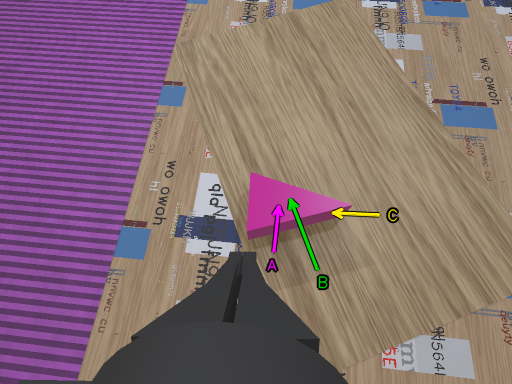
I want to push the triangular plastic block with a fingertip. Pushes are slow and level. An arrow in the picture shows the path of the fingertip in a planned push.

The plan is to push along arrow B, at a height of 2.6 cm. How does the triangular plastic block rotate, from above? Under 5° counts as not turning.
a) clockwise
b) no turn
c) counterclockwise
c
